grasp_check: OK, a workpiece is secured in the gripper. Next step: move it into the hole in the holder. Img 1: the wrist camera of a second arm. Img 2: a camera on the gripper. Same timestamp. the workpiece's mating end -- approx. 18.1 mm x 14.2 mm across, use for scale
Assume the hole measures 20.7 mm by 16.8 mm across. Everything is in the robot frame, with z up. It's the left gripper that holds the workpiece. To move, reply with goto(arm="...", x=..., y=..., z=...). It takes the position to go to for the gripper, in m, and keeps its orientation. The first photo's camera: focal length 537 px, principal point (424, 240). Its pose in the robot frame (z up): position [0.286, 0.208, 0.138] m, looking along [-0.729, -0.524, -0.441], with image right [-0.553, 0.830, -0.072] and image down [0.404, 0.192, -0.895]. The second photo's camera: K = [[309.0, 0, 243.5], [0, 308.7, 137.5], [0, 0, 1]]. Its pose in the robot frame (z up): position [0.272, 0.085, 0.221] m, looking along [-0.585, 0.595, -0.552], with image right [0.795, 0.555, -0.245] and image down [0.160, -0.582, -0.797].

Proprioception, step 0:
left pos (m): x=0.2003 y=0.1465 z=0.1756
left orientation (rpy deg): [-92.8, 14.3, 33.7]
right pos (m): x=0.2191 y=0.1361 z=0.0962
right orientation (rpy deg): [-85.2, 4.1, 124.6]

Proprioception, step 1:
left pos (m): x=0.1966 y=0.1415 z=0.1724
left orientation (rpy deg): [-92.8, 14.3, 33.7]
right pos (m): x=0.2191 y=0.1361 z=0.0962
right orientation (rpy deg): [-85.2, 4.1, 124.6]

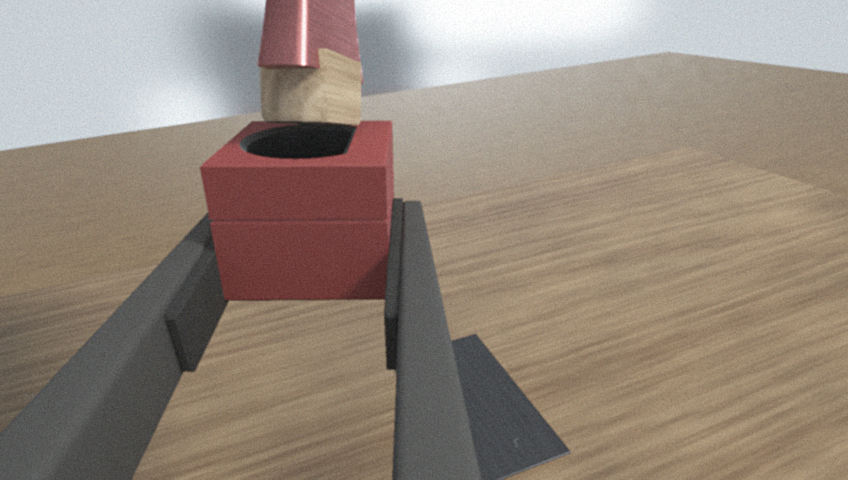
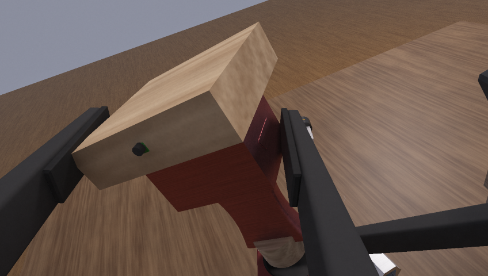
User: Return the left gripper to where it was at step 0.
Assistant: goto(arm="left", x=0.2003, y=0.1465, z=0.1756)
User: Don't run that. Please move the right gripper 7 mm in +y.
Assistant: goto(arm="right", x=0.2191, y=0.1431, z=0.0962)
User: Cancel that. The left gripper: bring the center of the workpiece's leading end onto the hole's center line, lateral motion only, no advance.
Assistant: goto(arm="left", x=0.1984, y=0.1411, z=0.1725)
